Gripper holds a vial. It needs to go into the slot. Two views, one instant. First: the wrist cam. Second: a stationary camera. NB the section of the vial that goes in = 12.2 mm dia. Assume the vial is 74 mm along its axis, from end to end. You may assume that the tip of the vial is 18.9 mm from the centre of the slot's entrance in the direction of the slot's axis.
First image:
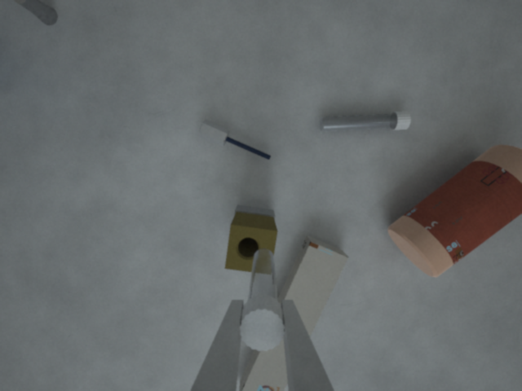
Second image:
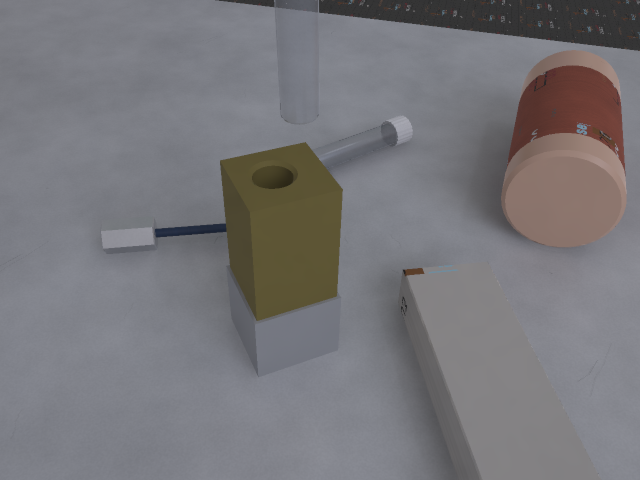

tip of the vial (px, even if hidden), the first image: (263, 258)
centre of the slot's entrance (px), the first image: (248, 248)
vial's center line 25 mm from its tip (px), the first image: (263, 274)
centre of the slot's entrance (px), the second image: (272, 174)
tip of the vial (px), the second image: (299, 115)
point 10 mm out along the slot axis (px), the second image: (271, 147)
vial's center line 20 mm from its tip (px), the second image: (298, 54)
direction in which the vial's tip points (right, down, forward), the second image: [-0.01, 0.75, 0.66]
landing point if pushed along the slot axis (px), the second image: (299, 166)
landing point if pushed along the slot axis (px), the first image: (263, 248)
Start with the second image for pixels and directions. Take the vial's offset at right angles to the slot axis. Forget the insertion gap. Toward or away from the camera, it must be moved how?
Toward the camera
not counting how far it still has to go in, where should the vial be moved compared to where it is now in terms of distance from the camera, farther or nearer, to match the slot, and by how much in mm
nearer, 5 mm
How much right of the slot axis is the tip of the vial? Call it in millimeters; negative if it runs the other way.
+9
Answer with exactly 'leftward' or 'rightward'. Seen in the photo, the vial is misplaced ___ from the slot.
rightward
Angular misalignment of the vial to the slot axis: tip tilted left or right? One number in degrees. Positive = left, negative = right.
-1.4
